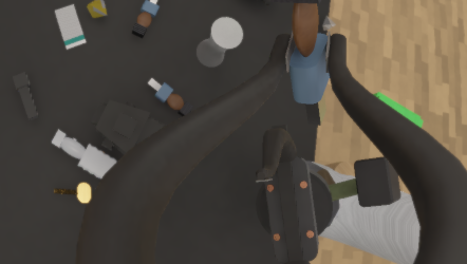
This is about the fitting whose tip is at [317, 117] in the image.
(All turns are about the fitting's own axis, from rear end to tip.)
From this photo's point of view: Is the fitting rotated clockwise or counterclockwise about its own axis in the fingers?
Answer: Clockwise
